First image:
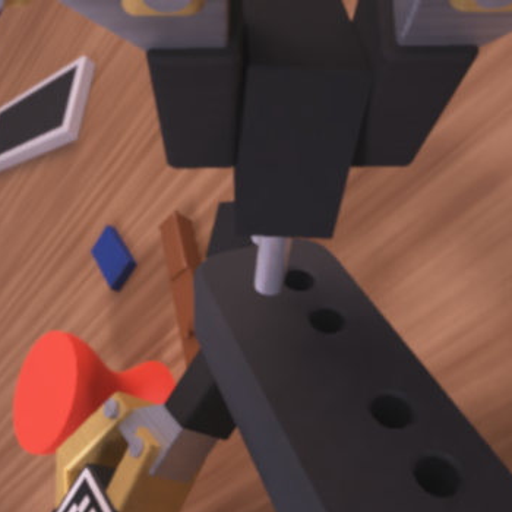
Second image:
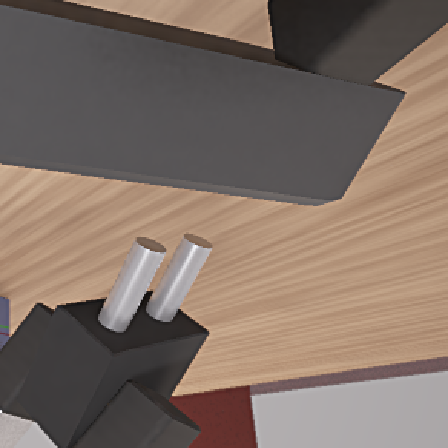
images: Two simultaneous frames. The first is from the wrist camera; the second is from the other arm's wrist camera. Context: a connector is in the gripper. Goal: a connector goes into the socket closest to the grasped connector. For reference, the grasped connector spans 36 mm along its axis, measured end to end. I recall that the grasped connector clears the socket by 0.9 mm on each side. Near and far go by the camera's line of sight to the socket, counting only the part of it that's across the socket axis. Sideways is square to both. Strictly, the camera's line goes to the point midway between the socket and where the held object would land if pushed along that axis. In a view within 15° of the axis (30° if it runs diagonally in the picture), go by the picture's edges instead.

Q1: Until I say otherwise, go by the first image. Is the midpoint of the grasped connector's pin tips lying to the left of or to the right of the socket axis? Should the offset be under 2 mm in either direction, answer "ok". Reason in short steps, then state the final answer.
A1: Tip at (266, 260), socket at (312, 297)
Gap along the axis ≈ 11.0 mm
Pushed straight in, it lands at (261, 308)
Its miss has a component of 48.6 px left
Scale that way ≈ 5.42 px/mm
Offset = 48.6 / 5.42 = 9.0 mm
Final answer: Left

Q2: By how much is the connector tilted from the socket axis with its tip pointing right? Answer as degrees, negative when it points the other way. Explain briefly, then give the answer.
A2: Tip at (266, 260)
30 mm back along its center line: (292, 75)
If it were straight, that would be at (287, 70)
The difference has a component of 6.3 px right
At about 7.94 px/mm, that's 6.3 / 7.94 = 0.8 mm
Its back end leans asin(0.8 / 30) = 2° that way, so its tip points left
Final answer: -2

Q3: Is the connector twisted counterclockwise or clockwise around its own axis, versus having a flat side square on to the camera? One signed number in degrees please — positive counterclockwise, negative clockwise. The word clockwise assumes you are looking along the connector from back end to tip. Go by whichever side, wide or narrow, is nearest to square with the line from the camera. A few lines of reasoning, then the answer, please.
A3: Across its tip, its midline runs from (253, 260) to (280, 261)
Square to the camera, that would run from (253, 258) to (280, 262)
So it's rolled about 8° counterclockwise
Final answer: +8

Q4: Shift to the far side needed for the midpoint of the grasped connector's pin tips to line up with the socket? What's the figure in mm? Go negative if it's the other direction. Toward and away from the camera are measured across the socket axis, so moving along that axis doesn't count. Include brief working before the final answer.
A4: The first image: tip at (266, 260), socket at (312, 297)
The second image: tip at (175, 242), socket at (169, 148)
Let g be the gap along the axis, d the offset away from the first image's camera, and s the offset to the right in the first image
s ≈ -9.0 mm
In the first image it looks 4.6 mm out along the axis: 0.76 g + 0.65 d + 0.04 s = 4.6
In the second image it looks 12.6 mm out along the axis: 0.98 g - 0.19 d - 0.08 s = 12.6
Solving: g = 11.1 mm, d = -5.3 mm
Final answer: +5.3

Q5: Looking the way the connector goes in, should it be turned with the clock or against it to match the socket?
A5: Against it

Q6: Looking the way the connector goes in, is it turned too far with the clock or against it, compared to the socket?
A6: With it

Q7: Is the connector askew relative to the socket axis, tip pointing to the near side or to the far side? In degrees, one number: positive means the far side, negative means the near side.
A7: +2

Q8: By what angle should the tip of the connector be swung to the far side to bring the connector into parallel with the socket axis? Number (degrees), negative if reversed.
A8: -2

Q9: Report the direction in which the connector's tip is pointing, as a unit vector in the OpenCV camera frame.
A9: [-0.04, 0.65, 0.76]

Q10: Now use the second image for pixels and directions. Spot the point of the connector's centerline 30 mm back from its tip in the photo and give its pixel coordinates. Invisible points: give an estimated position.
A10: (100, 388)

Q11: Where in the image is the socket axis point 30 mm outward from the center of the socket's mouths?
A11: (104, 305)

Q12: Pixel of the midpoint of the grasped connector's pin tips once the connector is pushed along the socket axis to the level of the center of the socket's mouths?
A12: (207, 174)
